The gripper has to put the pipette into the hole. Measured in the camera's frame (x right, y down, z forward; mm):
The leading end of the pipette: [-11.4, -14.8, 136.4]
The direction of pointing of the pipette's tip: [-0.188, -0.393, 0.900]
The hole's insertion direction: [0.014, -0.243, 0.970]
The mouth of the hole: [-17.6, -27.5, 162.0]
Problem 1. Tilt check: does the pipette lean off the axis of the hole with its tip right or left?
Left
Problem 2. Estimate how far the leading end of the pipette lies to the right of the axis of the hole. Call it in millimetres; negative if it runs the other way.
6.6
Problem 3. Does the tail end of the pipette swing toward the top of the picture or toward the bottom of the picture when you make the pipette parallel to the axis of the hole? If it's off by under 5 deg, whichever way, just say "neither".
Up
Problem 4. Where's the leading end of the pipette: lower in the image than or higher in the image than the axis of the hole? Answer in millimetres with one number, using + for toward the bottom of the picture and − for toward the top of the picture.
6.1
